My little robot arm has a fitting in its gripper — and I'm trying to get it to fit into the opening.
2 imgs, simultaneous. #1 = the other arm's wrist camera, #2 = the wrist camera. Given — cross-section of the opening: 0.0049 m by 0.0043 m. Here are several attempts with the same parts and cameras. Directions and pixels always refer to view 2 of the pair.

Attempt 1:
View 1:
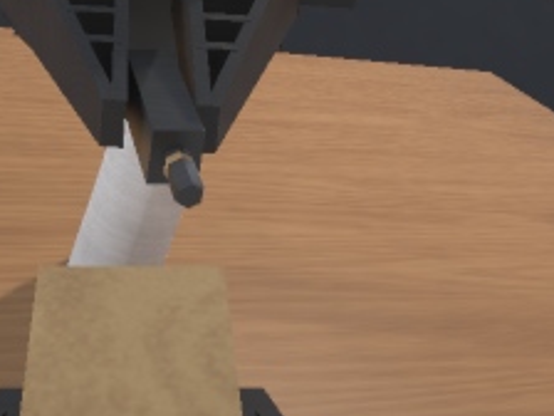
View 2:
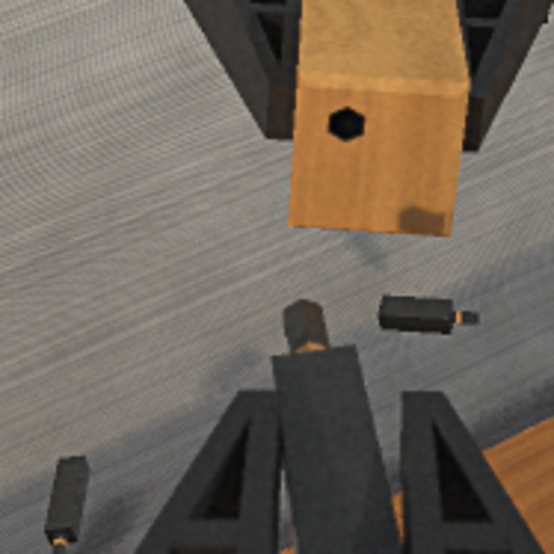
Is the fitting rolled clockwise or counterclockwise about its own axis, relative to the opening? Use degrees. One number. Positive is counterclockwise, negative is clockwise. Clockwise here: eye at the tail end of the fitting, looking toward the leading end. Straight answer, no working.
6.6
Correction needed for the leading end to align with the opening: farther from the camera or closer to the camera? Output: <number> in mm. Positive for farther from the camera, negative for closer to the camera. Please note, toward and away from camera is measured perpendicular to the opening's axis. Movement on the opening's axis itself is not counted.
-4.6

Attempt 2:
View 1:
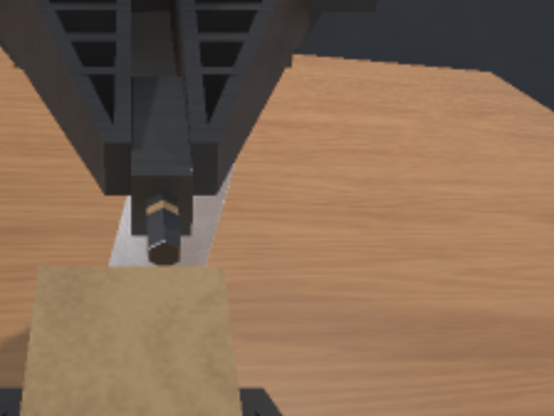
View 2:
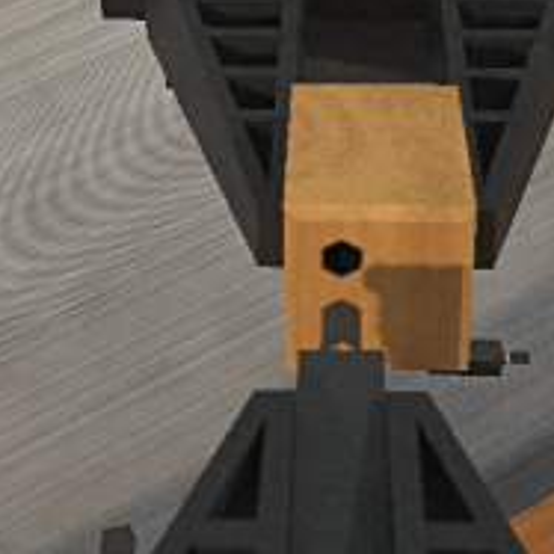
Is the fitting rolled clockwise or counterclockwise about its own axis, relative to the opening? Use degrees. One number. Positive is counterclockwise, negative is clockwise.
0.0
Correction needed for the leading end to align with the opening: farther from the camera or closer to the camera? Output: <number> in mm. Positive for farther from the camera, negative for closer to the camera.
0.0

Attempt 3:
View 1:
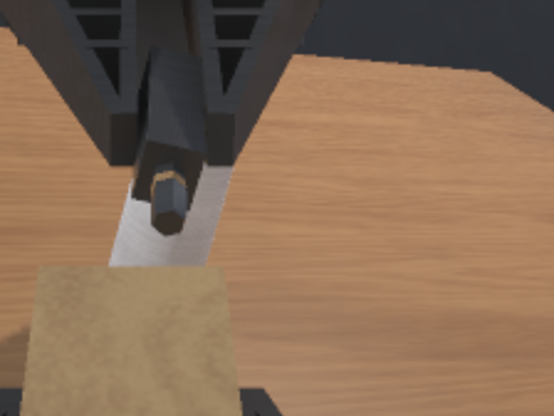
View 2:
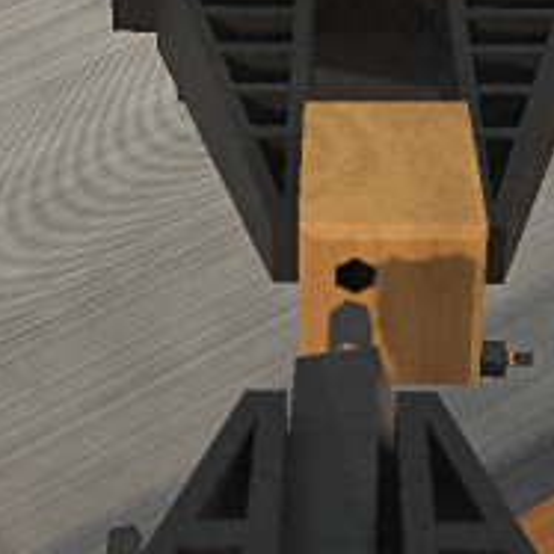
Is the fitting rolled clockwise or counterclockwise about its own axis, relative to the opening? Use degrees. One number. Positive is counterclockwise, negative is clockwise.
13.4
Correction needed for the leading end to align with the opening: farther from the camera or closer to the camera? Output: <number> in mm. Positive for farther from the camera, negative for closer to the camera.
3.6

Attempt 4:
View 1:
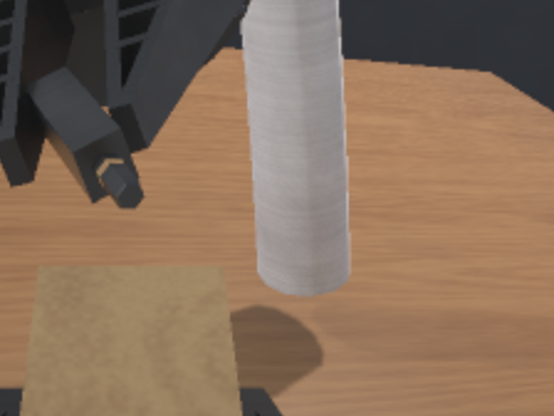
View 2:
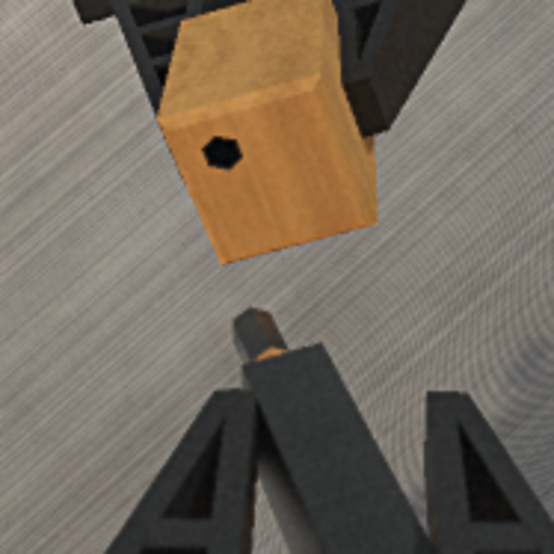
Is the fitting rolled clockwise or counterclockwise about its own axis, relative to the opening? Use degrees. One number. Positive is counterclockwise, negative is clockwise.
-18.3
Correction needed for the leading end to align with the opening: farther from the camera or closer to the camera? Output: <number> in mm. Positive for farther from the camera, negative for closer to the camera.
-1.7

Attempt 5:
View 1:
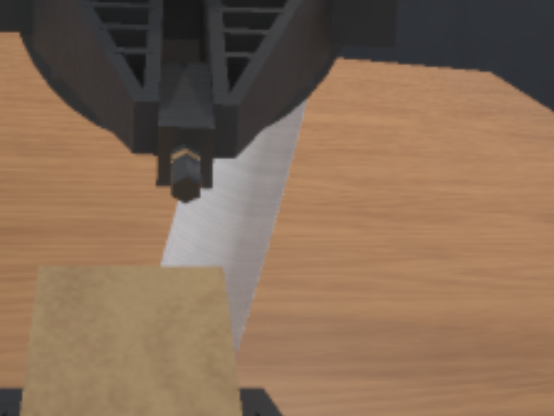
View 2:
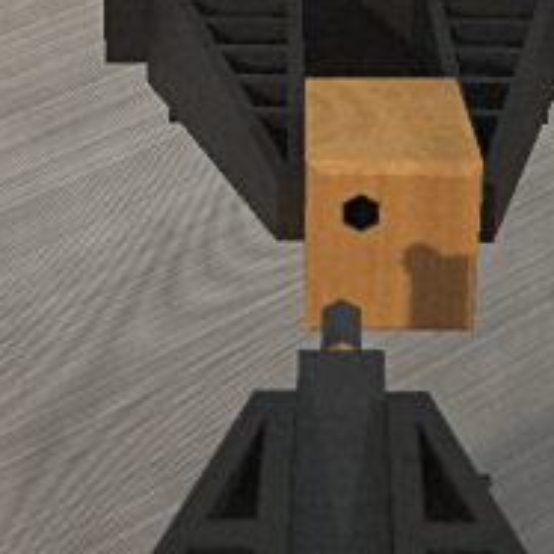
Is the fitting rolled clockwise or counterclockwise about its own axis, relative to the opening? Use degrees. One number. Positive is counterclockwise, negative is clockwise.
1.4
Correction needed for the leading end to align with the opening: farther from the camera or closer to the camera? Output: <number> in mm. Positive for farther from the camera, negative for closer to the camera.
0.9

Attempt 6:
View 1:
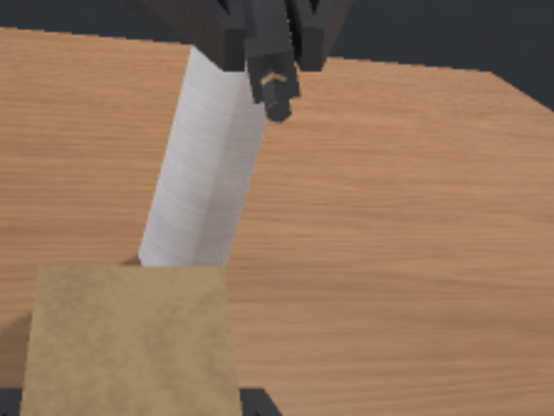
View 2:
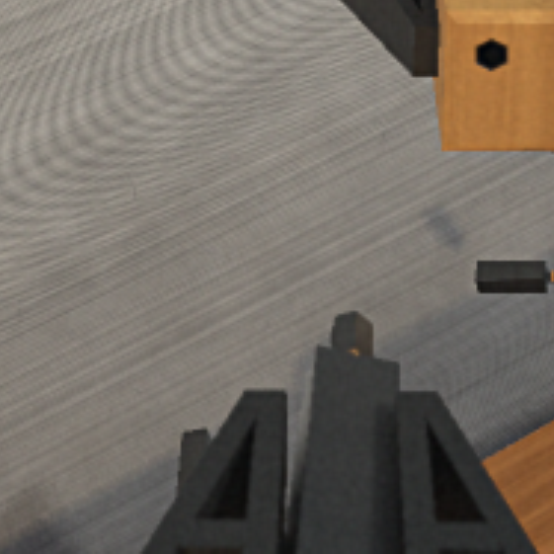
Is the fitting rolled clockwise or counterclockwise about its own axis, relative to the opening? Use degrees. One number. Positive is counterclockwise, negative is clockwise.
-11.9
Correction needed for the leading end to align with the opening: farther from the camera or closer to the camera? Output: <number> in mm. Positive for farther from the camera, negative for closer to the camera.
-1.4
